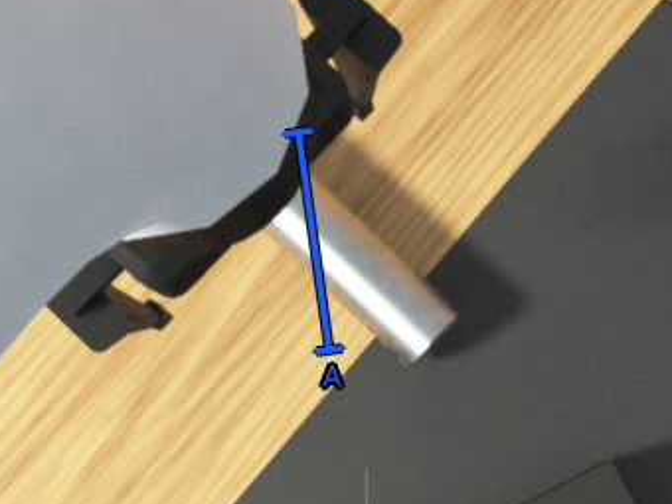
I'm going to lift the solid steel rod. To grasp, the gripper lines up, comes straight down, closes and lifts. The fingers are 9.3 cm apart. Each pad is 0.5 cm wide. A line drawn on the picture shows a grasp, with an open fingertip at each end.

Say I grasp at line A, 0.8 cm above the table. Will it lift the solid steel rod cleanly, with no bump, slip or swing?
No.
